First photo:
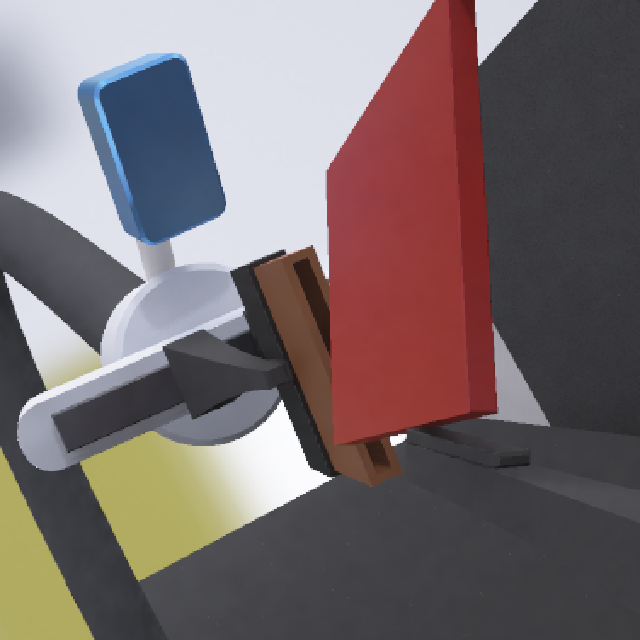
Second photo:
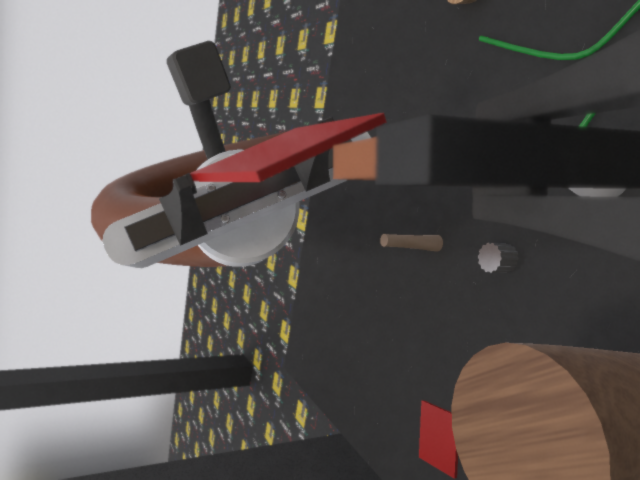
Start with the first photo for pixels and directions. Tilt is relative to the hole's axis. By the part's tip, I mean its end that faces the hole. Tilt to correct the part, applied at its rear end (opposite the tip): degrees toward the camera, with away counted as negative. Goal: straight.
-5°
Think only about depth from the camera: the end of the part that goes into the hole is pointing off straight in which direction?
Away from the camera
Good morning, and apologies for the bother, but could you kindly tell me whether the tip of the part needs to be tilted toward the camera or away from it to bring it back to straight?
Toward
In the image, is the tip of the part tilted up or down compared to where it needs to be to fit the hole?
down
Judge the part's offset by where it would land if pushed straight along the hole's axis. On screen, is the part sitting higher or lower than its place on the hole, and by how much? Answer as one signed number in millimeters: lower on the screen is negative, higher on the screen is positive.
+12 mm
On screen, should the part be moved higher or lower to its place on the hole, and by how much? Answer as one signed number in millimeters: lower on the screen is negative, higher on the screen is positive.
-12 mm
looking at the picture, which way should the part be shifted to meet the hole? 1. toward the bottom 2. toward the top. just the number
1
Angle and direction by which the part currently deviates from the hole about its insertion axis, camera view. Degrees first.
24° clockwise
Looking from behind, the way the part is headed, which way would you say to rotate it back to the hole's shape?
Counterclockwise.
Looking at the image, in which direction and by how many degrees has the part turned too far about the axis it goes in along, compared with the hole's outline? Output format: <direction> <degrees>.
clockwise 24
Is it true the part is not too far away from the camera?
Yes
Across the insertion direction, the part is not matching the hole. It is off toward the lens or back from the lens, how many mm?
Toward the lens, 13 mm.
